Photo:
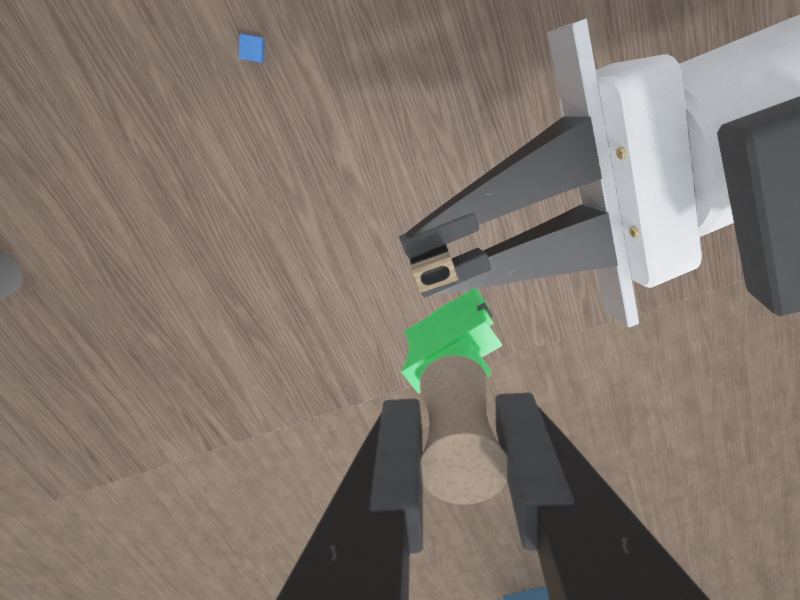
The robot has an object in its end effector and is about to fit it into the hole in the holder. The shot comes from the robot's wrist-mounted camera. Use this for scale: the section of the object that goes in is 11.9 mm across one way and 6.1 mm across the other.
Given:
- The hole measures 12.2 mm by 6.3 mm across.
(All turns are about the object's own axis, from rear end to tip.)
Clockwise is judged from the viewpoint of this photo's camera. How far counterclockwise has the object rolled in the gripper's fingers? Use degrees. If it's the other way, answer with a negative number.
30
